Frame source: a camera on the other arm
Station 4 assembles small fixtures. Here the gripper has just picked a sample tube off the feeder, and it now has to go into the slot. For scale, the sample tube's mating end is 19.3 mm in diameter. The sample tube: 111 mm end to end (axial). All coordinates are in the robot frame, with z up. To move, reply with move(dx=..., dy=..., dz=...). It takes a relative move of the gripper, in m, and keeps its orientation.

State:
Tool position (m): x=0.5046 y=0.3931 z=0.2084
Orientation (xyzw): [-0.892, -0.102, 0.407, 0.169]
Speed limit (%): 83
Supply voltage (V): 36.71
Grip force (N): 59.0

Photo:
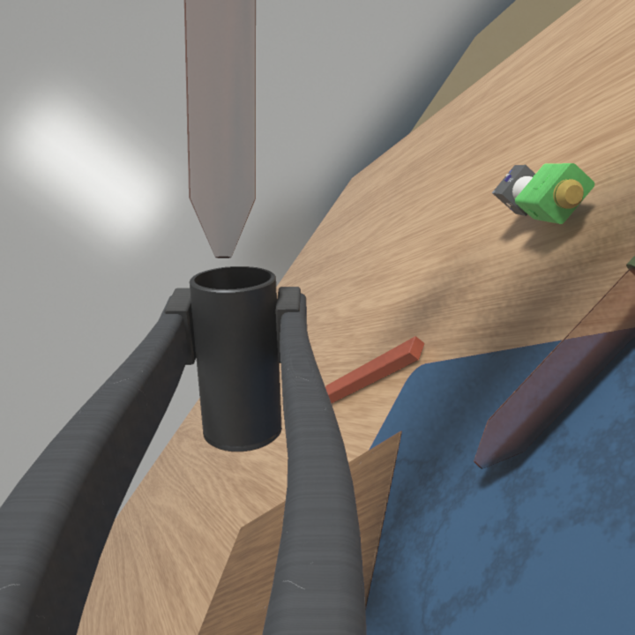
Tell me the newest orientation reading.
[-0.892, -0.102, 0.407, 0.169]
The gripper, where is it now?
x=0.5046 y=0.3931 z=0.2084
